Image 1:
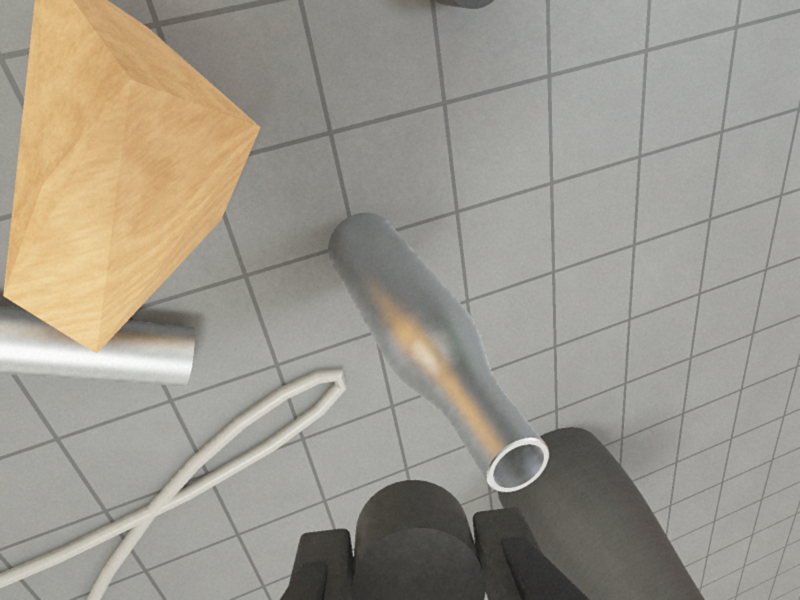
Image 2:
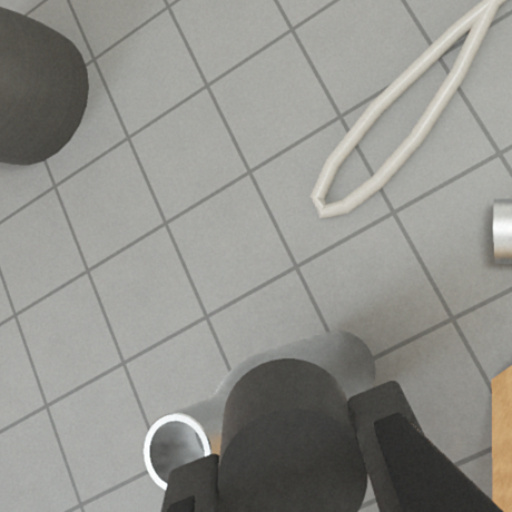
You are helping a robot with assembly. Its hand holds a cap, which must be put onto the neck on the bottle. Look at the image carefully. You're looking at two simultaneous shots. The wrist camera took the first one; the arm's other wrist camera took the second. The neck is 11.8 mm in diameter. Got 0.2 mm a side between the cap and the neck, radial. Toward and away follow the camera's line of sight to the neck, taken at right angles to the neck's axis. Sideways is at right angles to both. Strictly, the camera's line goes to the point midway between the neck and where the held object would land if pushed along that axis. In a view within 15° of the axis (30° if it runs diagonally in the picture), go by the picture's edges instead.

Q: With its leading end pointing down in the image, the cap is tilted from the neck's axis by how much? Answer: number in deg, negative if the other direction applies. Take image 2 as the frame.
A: -25
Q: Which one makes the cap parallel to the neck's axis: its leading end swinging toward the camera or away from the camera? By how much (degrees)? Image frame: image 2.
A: Toward, 12°
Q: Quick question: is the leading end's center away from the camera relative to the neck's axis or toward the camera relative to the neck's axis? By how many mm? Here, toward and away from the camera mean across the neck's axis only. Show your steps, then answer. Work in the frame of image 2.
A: Image 2: leading end at (286, 417), neck at (176, 453)
Image 1: leading end at (412, 532), neck at (518, 466)
Let g be the gap along the axis, d the offset away from image 2's camera, and s the offset downward in image 2
s ≈ 3.1 mm
In image 2 it looks -15.0 mm out along the axis: 0.53 g + 0.85 d - 0.02 s = -15.0
In image 1 it looks -1.1 mm out along the axis: 0.81 g + 0.18 d - 0.56 s = -1.1
Solving: g = 5.4 mm, d = -21.0 mm
Final answer: Toward, 21.0 mm
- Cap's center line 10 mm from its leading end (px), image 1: (416, 571)
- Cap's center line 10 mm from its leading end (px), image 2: (291, 459)
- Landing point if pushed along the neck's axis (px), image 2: (299, 409)
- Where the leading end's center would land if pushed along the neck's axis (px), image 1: (400, 504)
